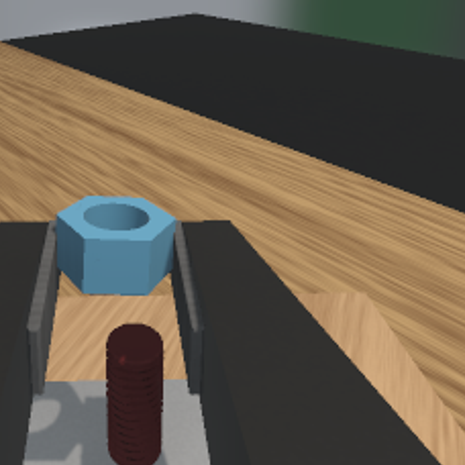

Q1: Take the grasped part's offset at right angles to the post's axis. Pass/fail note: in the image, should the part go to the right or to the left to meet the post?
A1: To the right
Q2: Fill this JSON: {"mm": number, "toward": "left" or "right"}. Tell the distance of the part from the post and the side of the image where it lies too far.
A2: {"mm": 3, "toward": "left"}
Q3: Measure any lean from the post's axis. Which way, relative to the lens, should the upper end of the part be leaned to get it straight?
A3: Toward the lens
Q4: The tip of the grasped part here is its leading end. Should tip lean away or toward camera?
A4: away
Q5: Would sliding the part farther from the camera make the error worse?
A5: No
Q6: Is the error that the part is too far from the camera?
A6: No
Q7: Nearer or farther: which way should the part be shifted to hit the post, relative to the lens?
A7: Farther
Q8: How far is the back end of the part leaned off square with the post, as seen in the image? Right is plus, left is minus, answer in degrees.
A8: 3°
